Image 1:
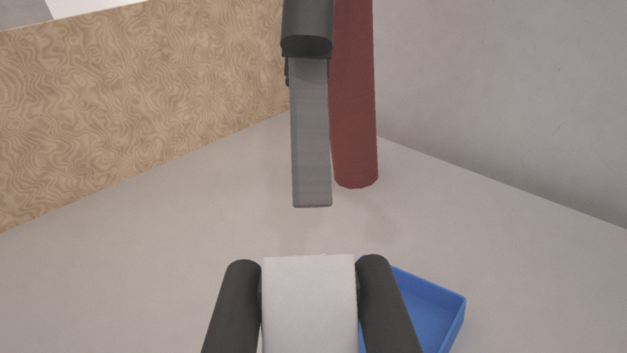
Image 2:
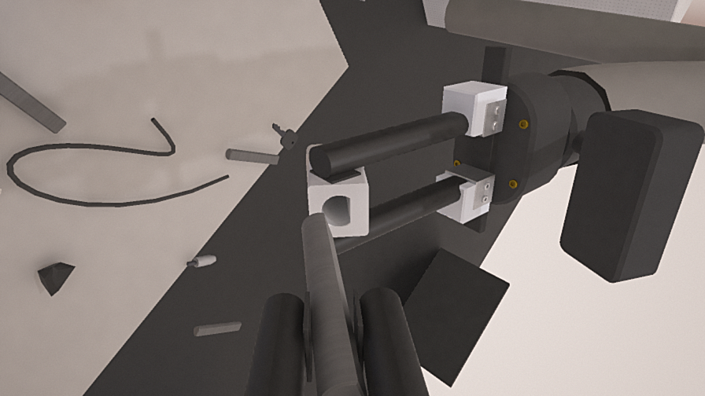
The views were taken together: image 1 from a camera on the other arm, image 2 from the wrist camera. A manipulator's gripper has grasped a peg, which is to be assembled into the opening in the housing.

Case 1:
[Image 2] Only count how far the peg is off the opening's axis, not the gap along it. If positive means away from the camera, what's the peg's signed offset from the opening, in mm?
-2.1 mm

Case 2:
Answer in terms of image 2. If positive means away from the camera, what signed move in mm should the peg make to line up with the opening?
+2.1 mm

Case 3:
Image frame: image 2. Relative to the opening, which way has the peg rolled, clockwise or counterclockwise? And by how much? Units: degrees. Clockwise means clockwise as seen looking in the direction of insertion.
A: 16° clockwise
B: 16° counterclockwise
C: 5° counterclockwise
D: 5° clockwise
B

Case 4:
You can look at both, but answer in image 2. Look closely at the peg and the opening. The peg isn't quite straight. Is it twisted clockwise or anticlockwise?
anticlockwise

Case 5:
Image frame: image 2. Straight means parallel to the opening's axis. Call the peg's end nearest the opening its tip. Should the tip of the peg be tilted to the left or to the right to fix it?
The tip should be tilted to the right.

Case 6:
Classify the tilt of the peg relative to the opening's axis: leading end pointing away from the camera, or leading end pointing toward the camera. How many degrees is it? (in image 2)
0°
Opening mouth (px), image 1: [307, 255]
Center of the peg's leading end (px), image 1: [312, 206]
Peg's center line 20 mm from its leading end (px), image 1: [310, 145]
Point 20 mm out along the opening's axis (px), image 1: [305, 187]
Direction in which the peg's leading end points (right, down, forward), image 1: [0.04, 0.99, -0.13]
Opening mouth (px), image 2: [339, 211]
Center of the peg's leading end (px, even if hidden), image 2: [318, 227]
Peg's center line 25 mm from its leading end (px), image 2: [325, 266]
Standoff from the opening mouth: 15.0 mm
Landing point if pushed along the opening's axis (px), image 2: [318, 208]
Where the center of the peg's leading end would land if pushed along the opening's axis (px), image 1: [314, 255]

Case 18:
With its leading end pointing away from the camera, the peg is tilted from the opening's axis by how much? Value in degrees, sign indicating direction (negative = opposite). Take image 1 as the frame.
5

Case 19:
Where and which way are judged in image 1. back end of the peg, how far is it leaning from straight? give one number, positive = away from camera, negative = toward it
-5°

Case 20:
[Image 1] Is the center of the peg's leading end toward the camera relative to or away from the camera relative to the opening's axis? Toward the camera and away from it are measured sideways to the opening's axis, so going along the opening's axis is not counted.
Away

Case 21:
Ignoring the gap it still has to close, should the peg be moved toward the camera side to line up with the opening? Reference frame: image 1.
Yes
